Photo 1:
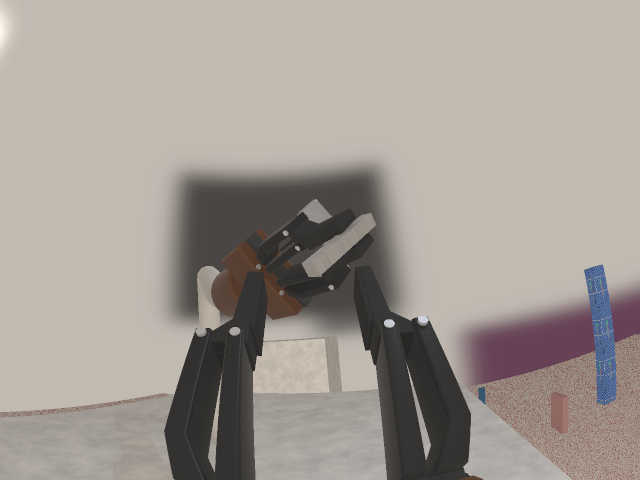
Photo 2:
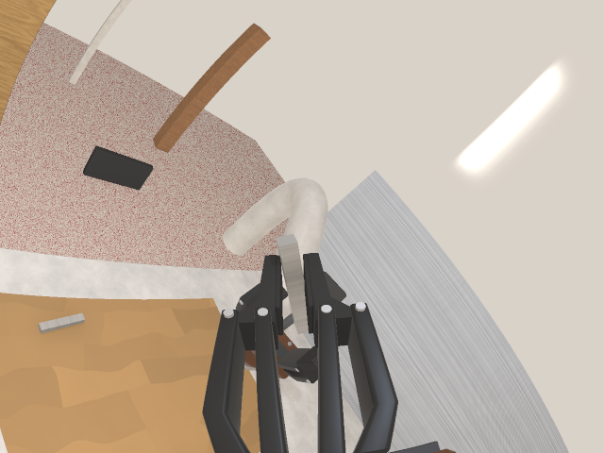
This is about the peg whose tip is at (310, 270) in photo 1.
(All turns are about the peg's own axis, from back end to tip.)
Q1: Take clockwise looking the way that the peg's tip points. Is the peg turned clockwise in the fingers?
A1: No
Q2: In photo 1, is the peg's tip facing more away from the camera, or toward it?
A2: Toward
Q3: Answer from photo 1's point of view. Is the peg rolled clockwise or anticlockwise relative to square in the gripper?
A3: Clockwise
